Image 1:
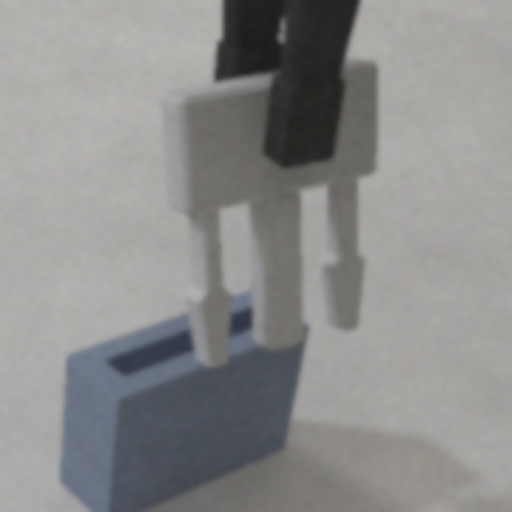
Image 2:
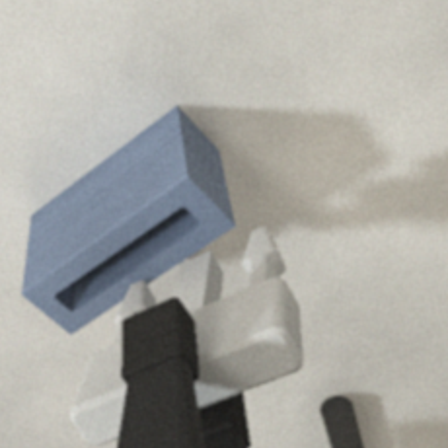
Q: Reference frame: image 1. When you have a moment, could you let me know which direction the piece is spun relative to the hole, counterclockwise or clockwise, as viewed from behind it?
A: Clockwise

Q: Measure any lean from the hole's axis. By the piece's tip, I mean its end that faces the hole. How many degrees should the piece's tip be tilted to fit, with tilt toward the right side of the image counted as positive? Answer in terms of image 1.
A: -11°

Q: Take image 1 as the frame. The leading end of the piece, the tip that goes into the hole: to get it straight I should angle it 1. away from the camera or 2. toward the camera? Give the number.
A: 1

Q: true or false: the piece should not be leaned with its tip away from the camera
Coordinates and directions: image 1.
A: false

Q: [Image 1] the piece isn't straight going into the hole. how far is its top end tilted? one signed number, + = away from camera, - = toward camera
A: +13°

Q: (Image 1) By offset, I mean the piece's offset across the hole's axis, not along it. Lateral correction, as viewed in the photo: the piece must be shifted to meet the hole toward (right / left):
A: Left
